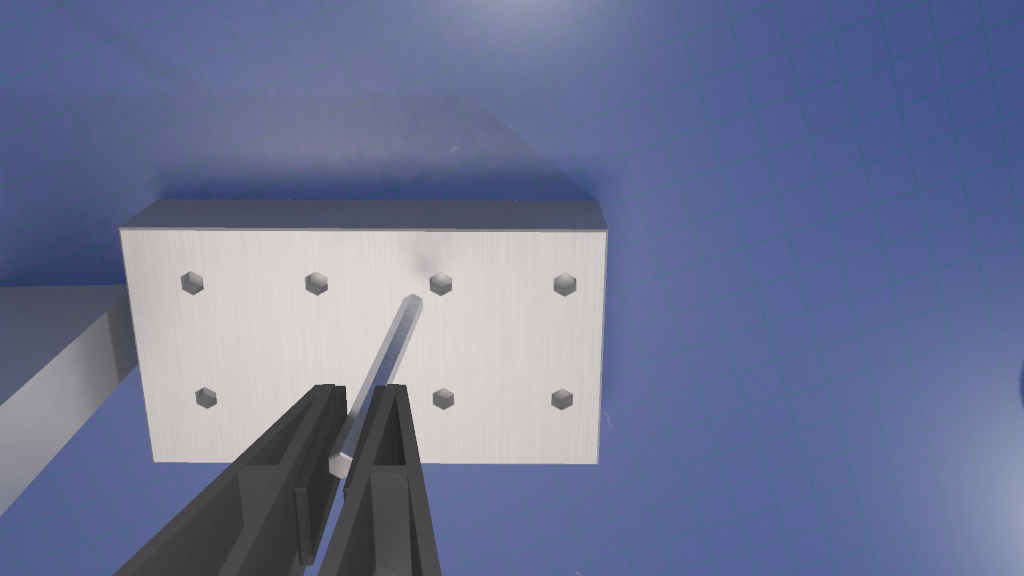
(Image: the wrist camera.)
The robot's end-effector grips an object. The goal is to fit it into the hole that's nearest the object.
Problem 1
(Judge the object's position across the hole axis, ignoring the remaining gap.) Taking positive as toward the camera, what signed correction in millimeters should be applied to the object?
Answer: +1.2 mm
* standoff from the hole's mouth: 0.0097 m
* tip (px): (413, 303)
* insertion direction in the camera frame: [0.00, -0.34, 0.94]
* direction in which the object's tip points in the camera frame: [0.06, -0.34, 0.94]
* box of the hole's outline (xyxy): [429, 273, 451, 295]
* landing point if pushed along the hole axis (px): (418, 285)
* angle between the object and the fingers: 3°
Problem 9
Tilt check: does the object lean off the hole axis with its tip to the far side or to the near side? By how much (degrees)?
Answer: 1° to the near side
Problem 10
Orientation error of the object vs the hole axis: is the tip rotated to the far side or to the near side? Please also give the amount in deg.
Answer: 1° to the near side
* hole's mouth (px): (440, 284)
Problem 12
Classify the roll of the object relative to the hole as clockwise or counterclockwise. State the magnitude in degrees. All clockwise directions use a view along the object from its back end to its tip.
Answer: 0°
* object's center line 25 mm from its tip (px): (388, 360)
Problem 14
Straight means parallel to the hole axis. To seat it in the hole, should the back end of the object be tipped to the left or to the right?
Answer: right
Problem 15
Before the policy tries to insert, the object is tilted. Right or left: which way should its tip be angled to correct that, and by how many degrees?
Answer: Left, 3 degrees
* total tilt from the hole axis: 3°
